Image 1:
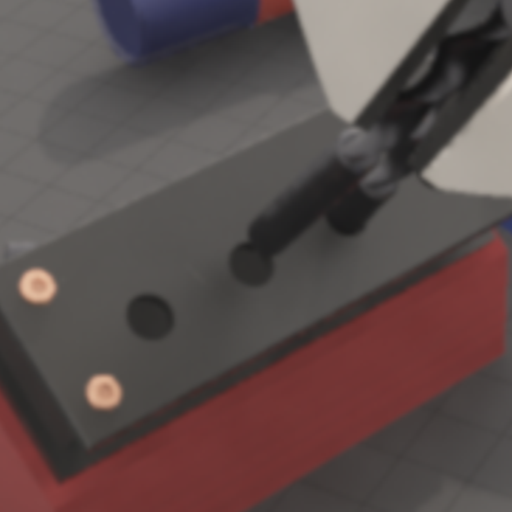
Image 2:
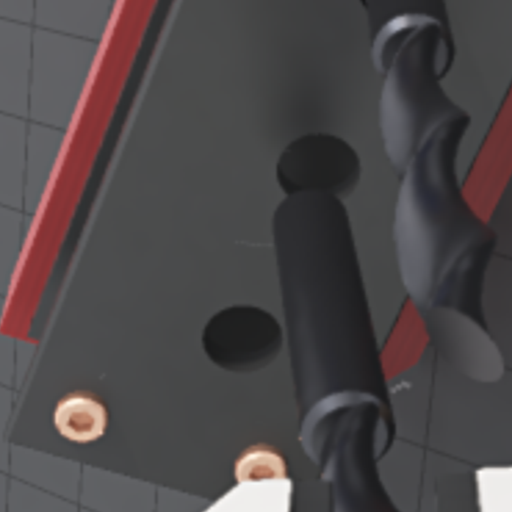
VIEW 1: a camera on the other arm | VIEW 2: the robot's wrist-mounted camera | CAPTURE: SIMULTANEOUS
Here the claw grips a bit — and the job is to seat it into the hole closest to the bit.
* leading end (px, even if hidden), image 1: x=265, y=238
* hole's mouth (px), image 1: x=251, y=264
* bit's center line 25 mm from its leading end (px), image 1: x=347, y=161
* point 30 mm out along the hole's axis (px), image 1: x=328, y=174
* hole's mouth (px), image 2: x=318, y=170
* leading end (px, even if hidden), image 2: x=309, y=219
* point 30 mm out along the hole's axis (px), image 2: x=329, y=395
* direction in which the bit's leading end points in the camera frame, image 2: [-0.13, -0.37, 0.92]
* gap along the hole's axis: 8 mm
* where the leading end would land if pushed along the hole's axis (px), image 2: x=308, y=169
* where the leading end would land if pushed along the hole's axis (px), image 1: x=247, y=259

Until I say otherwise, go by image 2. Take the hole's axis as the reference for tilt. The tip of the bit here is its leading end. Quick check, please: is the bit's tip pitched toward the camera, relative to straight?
No

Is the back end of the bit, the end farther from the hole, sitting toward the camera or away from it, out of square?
Toward the camera

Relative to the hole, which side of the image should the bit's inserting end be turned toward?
Right

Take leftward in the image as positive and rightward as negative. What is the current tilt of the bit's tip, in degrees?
4°
